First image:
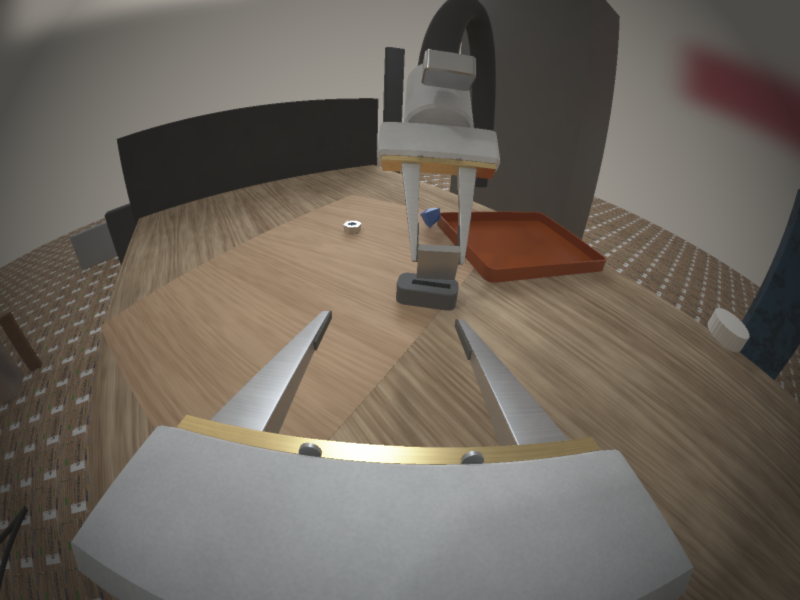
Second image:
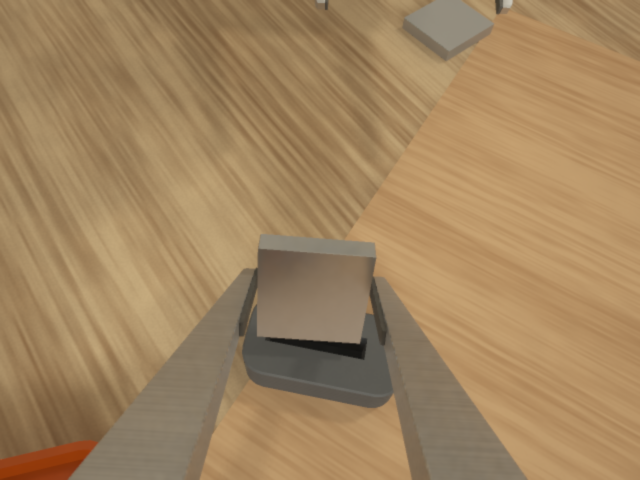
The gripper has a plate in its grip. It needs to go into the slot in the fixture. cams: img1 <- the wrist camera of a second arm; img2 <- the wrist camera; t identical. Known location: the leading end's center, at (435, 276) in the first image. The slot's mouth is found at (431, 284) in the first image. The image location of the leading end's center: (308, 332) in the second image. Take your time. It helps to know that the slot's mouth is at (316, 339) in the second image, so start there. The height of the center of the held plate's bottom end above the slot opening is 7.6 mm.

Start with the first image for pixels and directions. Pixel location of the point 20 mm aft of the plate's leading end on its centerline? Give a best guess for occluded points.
(437, 261)
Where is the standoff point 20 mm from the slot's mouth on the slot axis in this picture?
(433, 263)
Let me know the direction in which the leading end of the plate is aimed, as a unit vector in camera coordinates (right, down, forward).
[0.00, 0.55, 0.84]
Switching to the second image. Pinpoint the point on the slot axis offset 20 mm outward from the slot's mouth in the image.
(319, 316)
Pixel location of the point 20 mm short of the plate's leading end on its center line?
(313, 286)
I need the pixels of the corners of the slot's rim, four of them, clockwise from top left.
(270, 319), (367, 338), (364, 359), (264, 340)
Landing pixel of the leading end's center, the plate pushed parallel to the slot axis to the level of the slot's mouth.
(308, 340)
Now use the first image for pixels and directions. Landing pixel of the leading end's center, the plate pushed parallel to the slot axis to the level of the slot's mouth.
(434, 283)
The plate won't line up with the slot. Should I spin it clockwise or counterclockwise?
Spin it 8° clockwise.
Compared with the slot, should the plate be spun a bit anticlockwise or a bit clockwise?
clockwise
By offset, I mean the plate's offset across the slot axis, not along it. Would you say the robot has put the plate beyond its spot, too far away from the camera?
Yes
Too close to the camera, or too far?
Too far.
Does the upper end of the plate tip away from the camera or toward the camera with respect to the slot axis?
Toward
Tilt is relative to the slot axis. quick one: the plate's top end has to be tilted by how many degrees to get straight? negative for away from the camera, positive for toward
-22°
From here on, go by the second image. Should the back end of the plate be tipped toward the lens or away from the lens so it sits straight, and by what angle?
Toward the lens, 22°
